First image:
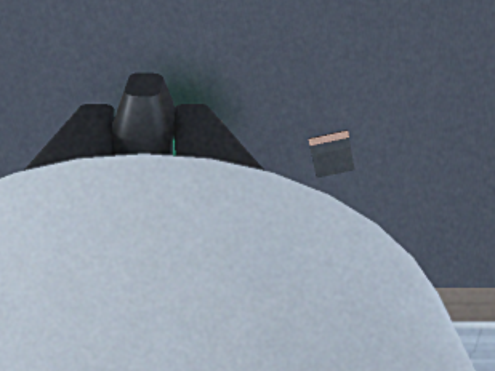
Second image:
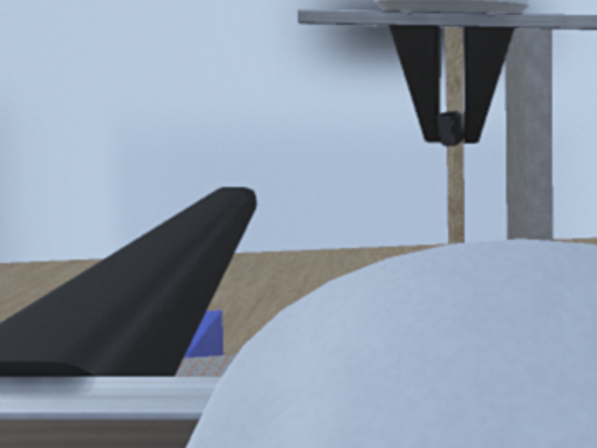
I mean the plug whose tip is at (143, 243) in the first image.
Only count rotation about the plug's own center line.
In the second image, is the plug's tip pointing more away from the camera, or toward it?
toward
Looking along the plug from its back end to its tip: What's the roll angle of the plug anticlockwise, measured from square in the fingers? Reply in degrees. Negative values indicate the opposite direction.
-8
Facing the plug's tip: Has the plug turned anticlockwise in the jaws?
yes
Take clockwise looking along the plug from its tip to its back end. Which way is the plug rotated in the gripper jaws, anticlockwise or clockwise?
anticlockwise
